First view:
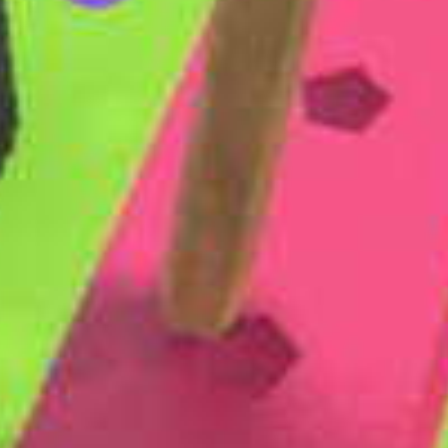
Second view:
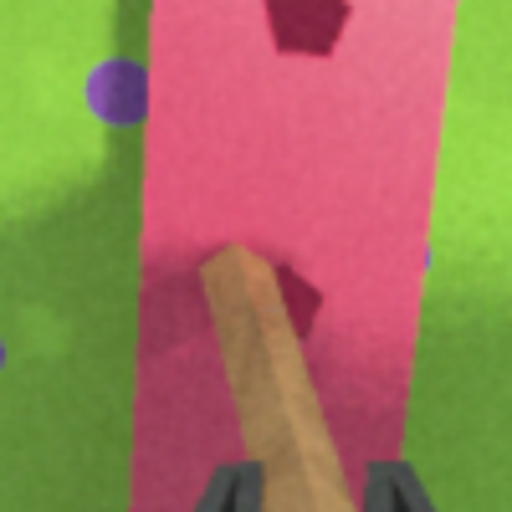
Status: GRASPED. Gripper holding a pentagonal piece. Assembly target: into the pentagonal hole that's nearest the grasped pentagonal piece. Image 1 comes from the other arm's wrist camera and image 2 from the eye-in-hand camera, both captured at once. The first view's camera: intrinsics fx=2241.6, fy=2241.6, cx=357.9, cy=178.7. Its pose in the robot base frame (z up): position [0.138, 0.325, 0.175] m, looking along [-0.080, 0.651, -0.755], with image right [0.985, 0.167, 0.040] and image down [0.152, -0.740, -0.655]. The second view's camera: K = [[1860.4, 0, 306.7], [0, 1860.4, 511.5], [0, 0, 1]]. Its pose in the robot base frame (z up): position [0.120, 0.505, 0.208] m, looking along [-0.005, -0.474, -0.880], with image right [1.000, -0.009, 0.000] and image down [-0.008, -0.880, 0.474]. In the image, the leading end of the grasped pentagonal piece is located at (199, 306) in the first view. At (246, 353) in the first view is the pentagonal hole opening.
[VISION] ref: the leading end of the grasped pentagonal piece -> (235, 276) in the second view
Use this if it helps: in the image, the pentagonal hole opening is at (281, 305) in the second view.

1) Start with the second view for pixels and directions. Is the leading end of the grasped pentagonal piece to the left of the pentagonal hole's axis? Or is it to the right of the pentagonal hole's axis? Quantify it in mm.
5.0 mm left
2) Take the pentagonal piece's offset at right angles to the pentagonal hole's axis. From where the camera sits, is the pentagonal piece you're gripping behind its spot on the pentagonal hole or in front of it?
In front
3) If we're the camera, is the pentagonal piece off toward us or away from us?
toward us
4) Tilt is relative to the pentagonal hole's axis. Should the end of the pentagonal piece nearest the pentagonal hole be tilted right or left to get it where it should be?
right
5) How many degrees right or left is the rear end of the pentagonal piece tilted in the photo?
8° right.
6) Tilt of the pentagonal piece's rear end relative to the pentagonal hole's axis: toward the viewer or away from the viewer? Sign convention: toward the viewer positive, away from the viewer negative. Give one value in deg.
0
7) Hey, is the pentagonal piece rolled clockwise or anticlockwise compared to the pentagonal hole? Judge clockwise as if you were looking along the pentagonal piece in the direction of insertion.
anticlockwise
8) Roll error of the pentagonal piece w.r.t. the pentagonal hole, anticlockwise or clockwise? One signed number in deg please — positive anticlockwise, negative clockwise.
5
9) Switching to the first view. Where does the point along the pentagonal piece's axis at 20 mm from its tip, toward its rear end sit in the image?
(232, 153)
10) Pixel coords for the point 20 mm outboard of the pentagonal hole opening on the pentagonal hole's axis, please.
(247, 194)
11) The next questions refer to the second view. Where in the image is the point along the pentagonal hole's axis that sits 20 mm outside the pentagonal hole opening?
(278, 385)
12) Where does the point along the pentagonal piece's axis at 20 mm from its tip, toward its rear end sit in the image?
(258, 354)
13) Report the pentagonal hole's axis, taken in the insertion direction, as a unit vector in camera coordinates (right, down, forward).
[0.00, -0.47, 0.88]
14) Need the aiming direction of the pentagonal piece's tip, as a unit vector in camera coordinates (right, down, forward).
[-0.14, -0.48, 0.87]
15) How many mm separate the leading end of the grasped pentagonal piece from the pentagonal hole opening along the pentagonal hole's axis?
0.6 mm
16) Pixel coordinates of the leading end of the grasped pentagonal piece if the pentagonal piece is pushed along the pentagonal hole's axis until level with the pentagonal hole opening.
(235, 273)
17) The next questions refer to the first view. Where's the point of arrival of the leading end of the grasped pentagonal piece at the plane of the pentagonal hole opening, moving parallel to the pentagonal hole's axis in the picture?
(199, 310)
